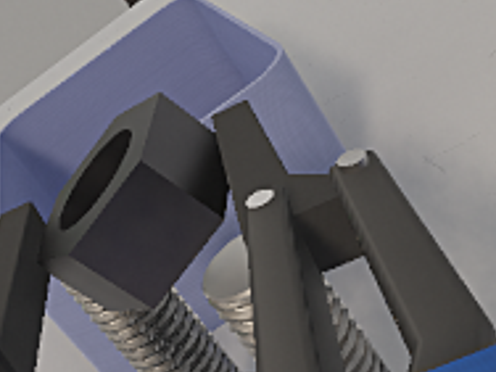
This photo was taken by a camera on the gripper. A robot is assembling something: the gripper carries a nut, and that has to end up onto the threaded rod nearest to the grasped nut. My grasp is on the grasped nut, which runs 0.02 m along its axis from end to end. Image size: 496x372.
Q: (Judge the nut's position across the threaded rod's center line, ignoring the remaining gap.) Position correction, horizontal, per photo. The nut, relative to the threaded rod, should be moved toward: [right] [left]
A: Right
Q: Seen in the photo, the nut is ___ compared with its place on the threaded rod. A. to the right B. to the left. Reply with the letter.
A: B
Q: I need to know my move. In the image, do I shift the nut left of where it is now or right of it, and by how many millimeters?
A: Right of it, 9 mm
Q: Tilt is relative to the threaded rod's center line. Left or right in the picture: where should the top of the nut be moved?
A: Right
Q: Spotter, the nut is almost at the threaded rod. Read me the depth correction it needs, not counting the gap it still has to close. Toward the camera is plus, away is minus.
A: +5 mm
